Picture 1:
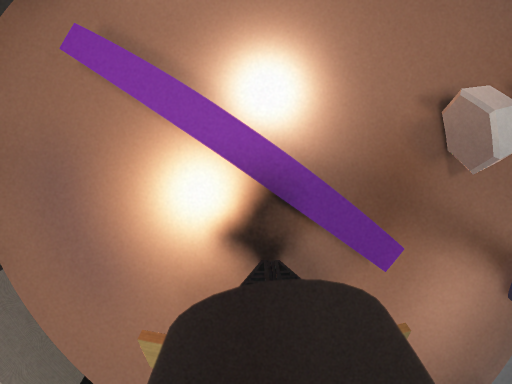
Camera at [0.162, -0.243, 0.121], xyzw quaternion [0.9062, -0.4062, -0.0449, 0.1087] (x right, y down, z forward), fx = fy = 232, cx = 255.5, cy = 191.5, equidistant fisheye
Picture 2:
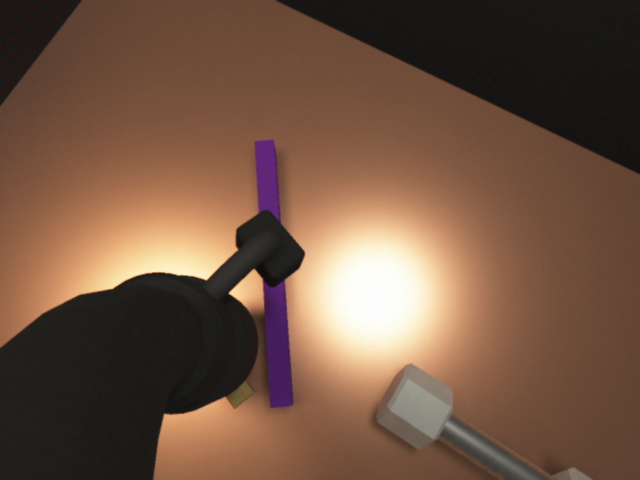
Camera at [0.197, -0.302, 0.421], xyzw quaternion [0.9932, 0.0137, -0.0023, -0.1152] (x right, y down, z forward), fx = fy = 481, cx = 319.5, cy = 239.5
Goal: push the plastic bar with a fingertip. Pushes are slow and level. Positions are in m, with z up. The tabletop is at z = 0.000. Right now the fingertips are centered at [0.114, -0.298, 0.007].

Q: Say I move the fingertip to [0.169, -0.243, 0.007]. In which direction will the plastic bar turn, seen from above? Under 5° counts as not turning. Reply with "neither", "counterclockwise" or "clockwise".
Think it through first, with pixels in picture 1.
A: The push goes from [270, 268] to [264, 125].
In picture 1, it goes mostly up.
The center of mass is at [224, 132].
The push's line passes right of the center of mass.
Pushing up, right of the center of mass, turns it counterclockwise.
Answer: counterclockwise

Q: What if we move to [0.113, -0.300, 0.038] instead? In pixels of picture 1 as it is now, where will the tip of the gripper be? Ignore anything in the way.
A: [275, 306]

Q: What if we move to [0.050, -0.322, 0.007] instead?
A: [232, 340]
